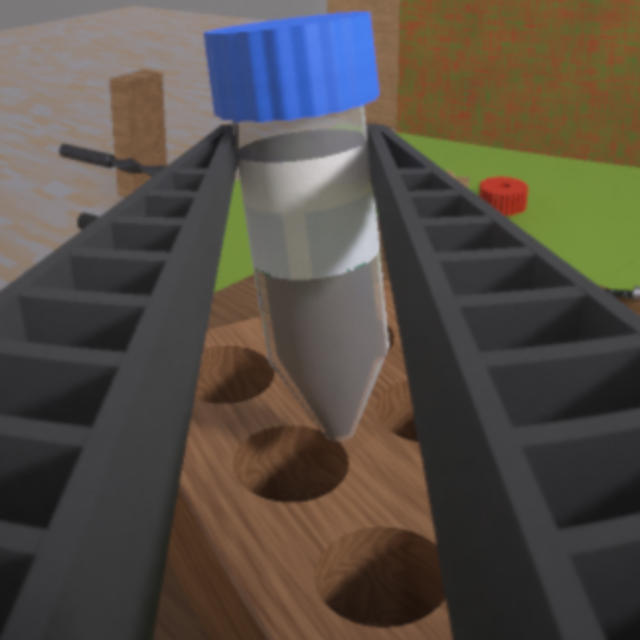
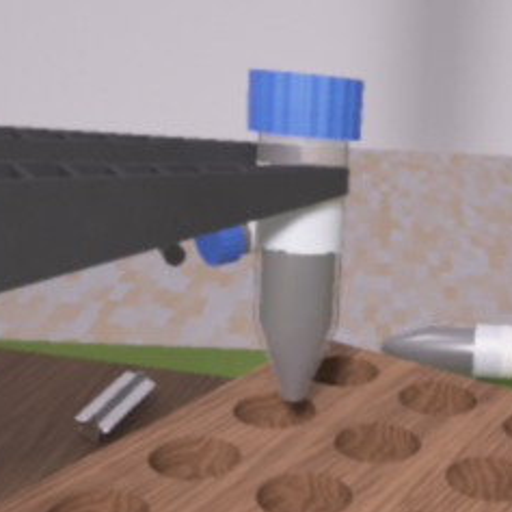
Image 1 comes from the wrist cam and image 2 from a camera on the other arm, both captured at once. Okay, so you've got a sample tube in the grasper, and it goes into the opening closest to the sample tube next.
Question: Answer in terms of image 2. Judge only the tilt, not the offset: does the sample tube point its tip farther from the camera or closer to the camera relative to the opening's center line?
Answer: Closer

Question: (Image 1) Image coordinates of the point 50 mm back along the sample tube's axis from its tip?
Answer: (310, 215)

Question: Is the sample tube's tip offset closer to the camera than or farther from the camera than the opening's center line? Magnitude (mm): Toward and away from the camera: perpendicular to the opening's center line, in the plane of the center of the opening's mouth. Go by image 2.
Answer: Closer, 9 mm

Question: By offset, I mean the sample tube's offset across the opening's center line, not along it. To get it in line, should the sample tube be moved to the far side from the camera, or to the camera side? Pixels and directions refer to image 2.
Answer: To the far side from the camera, 9 mm.

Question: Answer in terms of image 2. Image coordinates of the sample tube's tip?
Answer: (292, 398)

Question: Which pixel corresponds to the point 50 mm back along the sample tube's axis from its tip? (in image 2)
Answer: (300, 218)

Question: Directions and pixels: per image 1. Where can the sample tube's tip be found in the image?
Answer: (339, 433)

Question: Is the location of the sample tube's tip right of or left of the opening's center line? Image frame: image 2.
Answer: Right

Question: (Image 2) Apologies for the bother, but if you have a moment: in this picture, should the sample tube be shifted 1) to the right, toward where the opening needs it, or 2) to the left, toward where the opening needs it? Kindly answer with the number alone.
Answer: 2

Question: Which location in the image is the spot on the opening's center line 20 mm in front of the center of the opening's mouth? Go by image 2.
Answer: (273, 347)

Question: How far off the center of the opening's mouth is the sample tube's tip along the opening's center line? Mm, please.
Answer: 8 mm

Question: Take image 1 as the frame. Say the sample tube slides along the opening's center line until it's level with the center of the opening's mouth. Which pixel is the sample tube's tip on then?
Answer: (338, 459)

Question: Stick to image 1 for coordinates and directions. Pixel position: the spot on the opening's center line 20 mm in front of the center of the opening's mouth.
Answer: (290, 394)

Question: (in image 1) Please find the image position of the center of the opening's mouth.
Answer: (290, 461)

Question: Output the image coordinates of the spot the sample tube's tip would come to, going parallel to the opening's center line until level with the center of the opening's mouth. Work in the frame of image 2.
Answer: (292, 423)

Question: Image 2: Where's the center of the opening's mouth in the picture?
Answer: (274, 410)

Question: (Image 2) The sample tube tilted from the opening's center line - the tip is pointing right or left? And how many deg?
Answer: Left, 3 deg

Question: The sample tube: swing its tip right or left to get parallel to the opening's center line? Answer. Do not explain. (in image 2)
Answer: Right
